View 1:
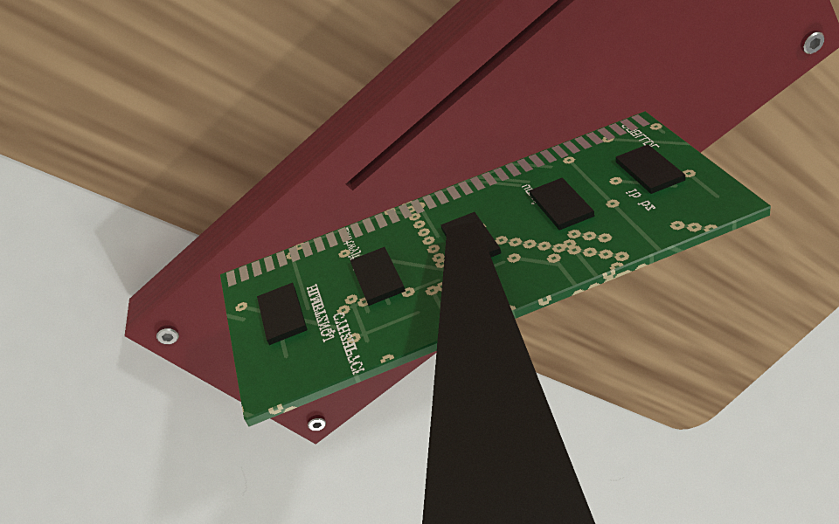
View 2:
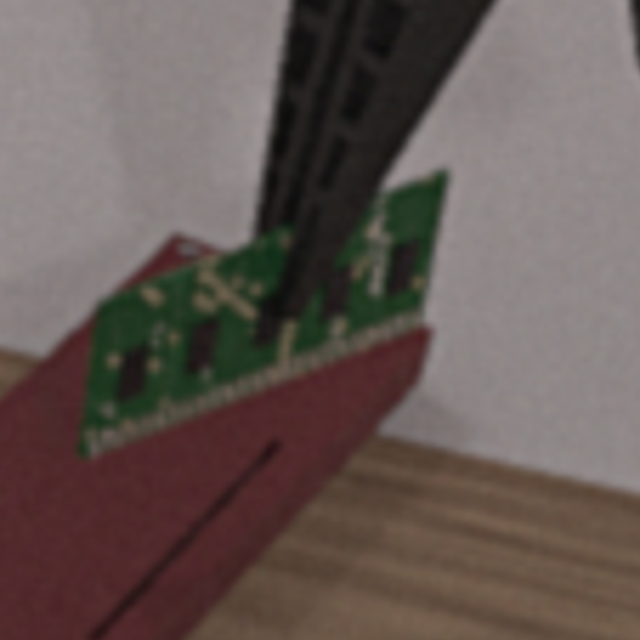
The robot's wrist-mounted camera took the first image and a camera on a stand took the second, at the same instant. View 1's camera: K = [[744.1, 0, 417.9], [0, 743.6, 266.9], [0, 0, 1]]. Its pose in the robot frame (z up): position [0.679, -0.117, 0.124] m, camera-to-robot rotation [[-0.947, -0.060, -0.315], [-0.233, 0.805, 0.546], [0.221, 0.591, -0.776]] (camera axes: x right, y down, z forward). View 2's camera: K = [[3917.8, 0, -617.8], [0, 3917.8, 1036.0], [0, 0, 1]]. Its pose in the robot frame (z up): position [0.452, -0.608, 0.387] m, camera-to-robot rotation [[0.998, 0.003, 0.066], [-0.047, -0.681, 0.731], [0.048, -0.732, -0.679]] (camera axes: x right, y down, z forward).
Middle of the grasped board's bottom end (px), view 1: [439, 193]
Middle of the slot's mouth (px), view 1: [509, 49]
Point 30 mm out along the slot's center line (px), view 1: [580, 130]
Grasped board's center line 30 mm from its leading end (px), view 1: [516, 310]
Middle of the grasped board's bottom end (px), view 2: [252, 390]
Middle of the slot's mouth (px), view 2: [188, 537]
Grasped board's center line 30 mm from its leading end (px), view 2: [276, 237]
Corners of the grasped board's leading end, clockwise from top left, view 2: [83, 453], [408, 324], [414, 329], [89, 458]
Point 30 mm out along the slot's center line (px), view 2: [222, 385]
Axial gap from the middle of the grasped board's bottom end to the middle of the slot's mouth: 16.6 mm
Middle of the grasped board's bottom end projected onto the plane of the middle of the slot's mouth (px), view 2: [232, 472]
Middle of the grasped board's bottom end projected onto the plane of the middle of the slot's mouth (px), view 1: [416, 144]

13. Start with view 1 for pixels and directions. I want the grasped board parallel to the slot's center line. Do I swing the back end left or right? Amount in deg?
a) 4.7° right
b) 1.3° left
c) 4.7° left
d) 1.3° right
c

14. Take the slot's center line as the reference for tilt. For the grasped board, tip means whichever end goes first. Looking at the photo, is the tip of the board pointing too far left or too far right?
It's pointing too far left.

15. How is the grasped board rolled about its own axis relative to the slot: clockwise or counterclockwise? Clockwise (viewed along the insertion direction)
Clockwise

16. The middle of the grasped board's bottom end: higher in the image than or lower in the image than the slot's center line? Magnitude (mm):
Lower, 15.8 mm

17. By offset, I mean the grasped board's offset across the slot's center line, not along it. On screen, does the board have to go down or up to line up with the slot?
Up

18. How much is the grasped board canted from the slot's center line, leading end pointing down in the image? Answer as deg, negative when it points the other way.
1.0

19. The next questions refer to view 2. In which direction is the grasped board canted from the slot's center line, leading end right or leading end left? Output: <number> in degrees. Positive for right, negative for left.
3.4
